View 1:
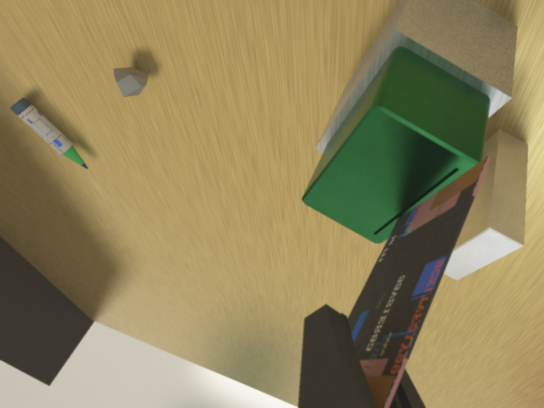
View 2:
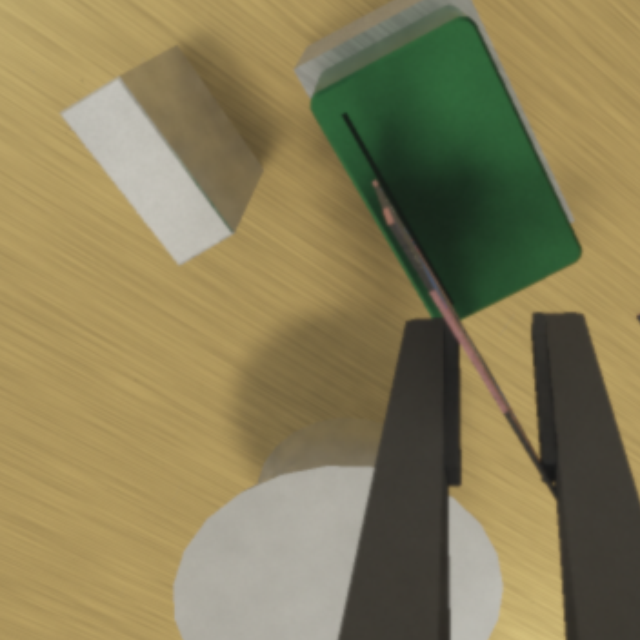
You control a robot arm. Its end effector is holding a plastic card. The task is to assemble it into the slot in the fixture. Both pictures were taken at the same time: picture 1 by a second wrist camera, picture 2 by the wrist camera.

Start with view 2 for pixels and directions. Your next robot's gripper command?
Tilt the plastic card's back end 3° to the left and 10° further from the camera, pivoting on its tip. Shift the plastic card 5.2 mm to the left and 15.6 mm nearer to the camera. Then push it straight in.
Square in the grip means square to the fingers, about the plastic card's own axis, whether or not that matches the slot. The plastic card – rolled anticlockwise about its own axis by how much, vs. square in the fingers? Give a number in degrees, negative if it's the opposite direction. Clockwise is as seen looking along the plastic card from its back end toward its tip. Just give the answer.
27
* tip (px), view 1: (436, 193)
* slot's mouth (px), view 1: (410, 206)
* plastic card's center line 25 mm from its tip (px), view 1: (410, 249)
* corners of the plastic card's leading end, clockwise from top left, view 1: (399, 218), (485, 157), (488, 159), (401, 219)
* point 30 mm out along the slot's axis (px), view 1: (393, 269)
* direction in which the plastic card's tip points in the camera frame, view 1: [0.52, -0.74, 0.43]
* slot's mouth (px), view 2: (400, 214)
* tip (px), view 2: (431, 276)
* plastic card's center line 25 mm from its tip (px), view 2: (442, 297)
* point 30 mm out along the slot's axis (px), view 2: (405, 255)
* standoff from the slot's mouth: 4.0 mm
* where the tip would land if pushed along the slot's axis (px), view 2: (430, 271)
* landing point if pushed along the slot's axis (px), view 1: (438, 185)
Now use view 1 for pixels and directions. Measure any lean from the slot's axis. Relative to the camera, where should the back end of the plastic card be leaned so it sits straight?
Toward the camera
